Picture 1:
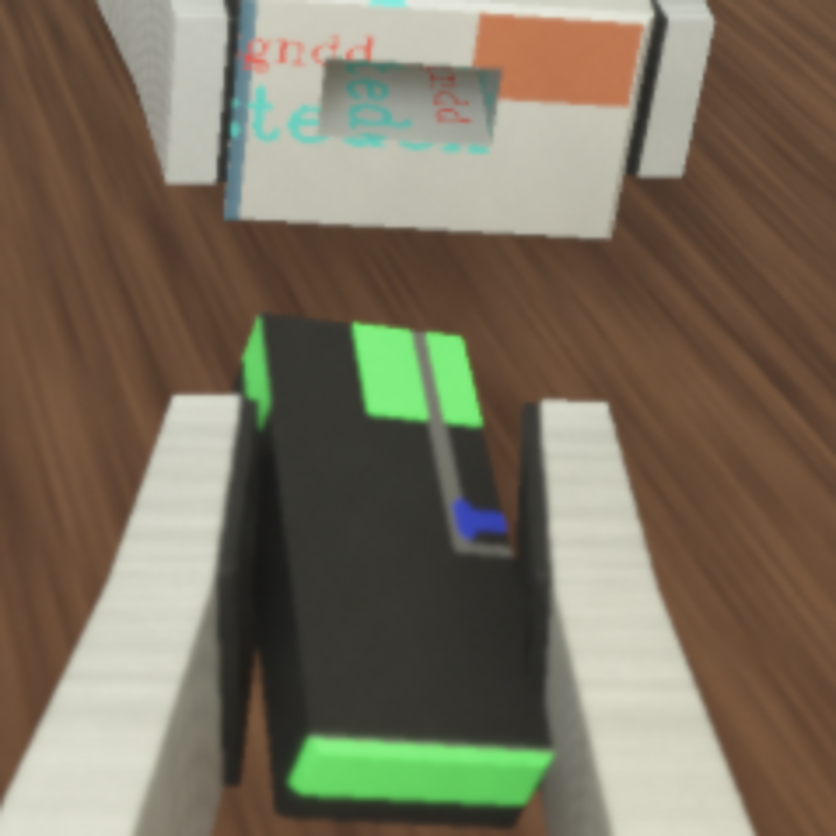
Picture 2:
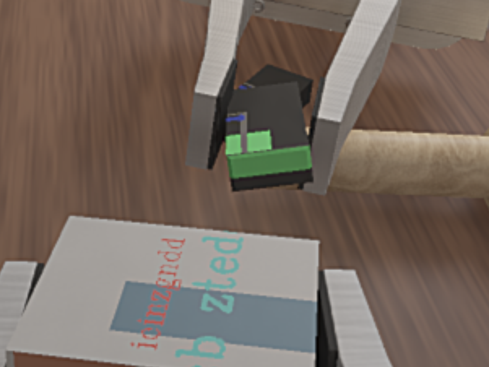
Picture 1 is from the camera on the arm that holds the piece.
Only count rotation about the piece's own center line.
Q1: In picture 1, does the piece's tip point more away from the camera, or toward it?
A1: Away
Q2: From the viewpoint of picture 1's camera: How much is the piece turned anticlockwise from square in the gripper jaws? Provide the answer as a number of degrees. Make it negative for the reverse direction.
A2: -17
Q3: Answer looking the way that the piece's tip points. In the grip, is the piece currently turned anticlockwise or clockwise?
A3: Clockwise
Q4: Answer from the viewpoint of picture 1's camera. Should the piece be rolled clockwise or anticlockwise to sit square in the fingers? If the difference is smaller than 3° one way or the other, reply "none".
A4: Anticlockwise
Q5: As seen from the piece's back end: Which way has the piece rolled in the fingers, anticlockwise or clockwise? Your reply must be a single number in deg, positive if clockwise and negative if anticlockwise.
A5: +17
